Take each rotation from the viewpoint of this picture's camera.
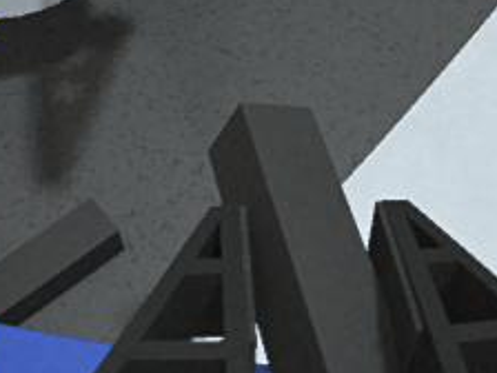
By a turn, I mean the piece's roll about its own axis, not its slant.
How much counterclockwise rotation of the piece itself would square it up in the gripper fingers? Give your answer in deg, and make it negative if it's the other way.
24
